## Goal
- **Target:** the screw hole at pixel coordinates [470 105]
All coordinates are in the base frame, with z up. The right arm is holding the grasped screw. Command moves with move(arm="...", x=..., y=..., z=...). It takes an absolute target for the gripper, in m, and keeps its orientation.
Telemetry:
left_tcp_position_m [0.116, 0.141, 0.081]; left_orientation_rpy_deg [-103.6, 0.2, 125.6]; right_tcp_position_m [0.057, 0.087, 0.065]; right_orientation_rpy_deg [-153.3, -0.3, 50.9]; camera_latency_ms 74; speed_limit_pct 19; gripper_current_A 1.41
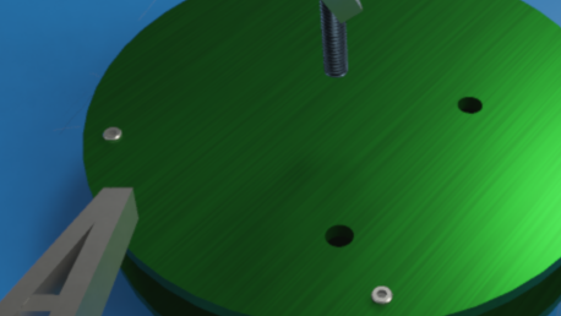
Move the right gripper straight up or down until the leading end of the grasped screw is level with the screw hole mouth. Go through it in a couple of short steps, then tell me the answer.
Now at [0.057, 0.087, 0.065]
Move by [0.000, 0.000, -0.018]
x: 0.057 + 0.000 = 0.057
y: 0.087 + 0.000 = 0.087
z: 0.065 - 0.018 = 0.047
So: move(arm="right", x=0.057, y=0.087, z=0.047)

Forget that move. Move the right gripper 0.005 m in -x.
move(arm="right", x=0.052, y=0.087, z=0.065)
